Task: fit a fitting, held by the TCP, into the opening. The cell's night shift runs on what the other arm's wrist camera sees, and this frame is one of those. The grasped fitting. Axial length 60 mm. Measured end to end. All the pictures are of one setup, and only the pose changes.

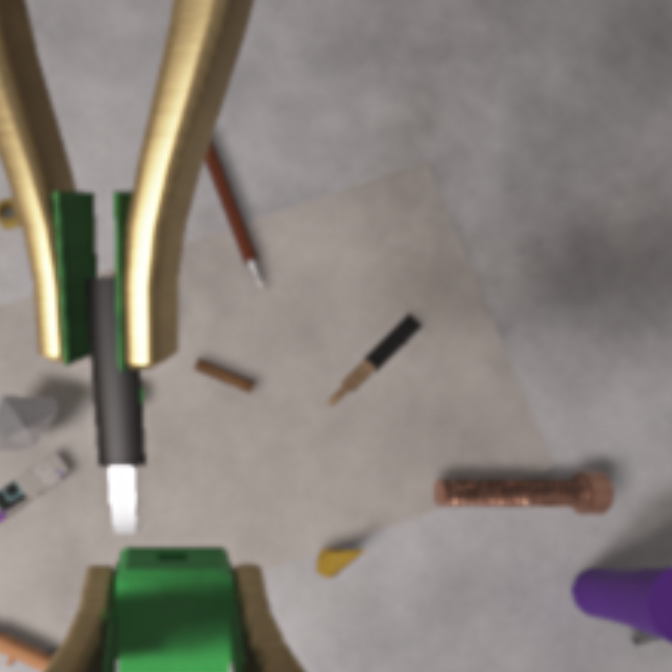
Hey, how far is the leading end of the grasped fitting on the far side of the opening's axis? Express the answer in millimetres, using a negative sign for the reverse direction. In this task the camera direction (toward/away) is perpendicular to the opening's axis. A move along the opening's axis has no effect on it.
11

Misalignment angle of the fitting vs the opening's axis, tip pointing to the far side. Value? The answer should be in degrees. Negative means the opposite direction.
-11.2

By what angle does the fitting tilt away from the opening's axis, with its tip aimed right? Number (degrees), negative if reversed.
2.3
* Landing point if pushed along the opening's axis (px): (126, 534)

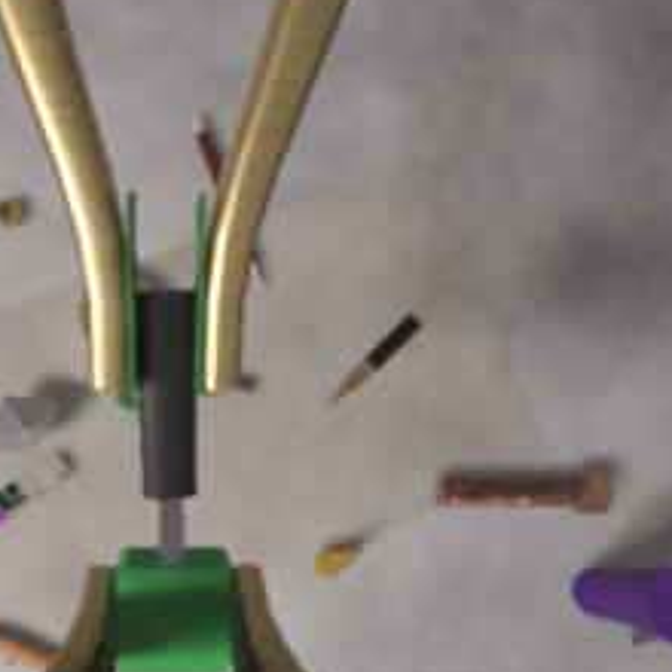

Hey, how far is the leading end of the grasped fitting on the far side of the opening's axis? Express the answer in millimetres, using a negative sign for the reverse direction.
-3

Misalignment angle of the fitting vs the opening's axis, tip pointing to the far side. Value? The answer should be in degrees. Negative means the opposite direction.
0.0

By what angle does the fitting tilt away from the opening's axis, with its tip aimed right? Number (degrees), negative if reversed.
1.2
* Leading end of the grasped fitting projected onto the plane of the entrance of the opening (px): (172, 562)
